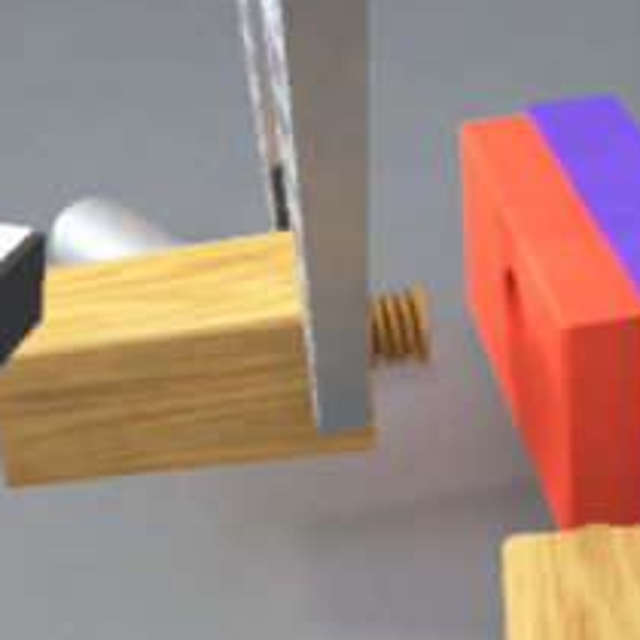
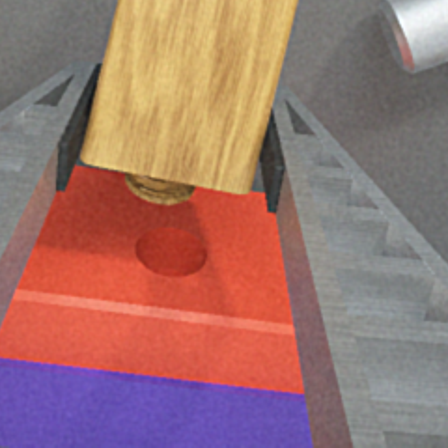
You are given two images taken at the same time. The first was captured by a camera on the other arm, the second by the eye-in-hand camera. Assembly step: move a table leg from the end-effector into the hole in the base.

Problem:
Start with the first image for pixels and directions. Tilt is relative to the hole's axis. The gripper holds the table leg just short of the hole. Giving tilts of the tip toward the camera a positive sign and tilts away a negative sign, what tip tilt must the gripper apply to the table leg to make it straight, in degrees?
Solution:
-3°

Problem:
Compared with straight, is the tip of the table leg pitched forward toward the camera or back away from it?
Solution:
The tip is pitched forward toward the camera.

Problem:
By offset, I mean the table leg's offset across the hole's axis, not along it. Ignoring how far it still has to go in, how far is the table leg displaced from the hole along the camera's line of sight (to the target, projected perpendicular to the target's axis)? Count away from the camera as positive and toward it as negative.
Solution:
-6 mm

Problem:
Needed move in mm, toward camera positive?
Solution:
-6 mm

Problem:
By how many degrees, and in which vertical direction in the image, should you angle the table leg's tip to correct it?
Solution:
2° up

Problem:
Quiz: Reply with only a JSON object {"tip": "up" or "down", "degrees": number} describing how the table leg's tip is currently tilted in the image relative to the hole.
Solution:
{"tip": "down", "degrees": 2}

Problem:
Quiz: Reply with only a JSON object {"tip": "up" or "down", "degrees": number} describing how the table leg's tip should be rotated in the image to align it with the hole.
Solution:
{"tip": "up", "degrees": 2}
